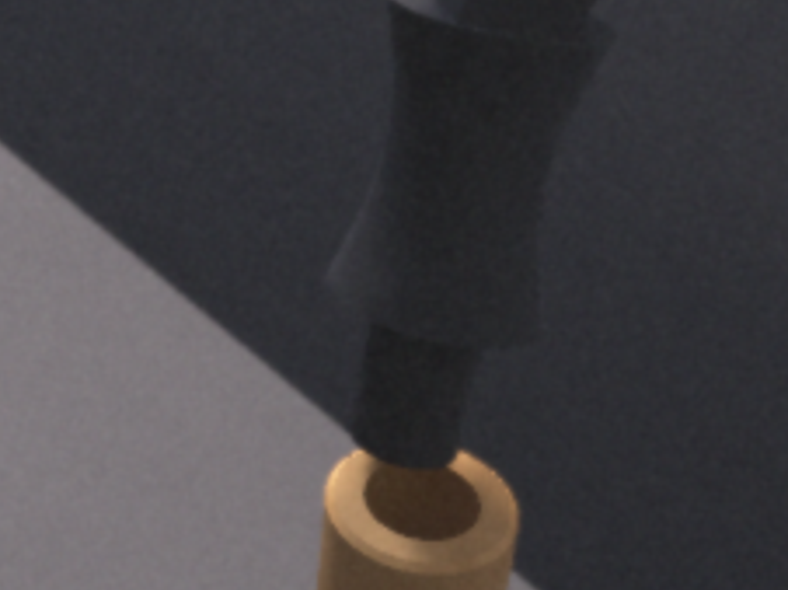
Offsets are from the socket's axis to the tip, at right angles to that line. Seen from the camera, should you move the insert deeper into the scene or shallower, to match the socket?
Shallower

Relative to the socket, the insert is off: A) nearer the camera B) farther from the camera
B

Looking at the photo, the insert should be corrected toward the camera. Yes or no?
Yes

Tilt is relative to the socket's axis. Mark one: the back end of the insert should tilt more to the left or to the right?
left

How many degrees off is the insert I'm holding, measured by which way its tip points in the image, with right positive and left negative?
-5°

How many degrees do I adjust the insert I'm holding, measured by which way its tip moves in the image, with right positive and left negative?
5°

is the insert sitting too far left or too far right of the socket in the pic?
too far left

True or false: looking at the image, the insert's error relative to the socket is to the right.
False

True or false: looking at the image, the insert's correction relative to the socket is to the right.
True

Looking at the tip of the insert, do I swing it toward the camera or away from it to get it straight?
Away

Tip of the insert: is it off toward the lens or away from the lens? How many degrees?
Toward the lens, 15°

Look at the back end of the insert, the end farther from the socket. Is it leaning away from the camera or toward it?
Away
